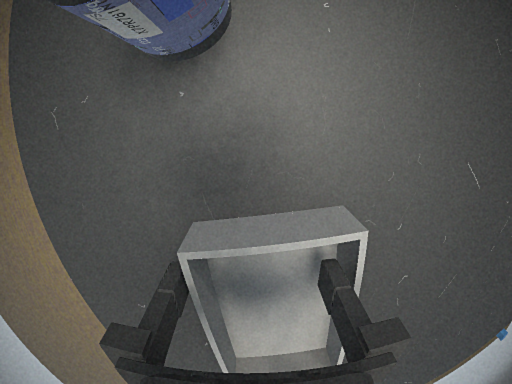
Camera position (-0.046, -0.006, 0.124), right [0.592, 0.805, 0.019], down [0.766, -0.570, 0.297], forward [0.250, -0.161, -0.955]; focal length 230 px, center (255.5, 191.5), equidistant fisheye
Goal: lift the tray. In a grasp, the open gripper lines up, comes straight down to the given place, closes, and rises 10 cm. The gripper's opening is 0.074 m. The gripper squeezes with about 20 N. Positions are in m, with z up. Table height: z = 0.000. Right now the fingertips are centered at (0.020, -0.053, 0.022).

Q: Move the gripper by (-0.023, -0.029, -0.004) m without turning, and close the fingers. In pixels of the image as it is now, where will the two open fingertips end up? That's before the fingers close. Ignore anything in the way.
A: (135, 264) and (254, 269)

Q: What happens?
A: It's held firmly, and lifts cleanly.
